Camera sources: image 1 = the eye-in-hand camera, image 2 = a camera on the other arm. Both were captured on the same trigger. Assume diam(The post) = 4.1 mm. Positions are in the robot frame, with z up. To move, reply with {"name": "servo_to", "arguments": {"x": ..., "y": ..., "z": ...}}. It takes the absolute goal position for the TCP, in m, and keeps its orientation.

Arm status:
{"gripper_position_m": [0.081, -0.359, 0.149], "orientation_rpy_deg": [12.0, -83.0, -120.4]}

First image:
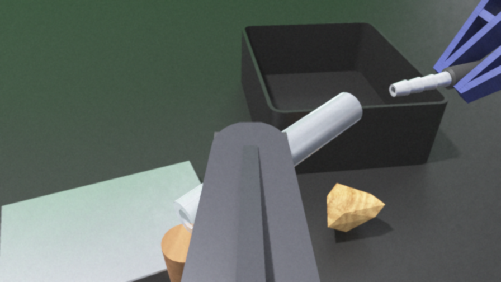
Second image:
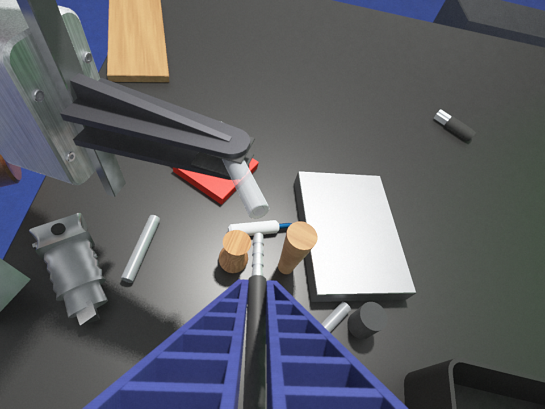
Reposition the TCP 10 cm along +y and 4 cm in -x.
{"name": "servo_to", "arguments": {"x": 0.041, "y": -0.259, "z": 0.149}}
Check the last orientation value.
[12.0, -83.0, -120.4]
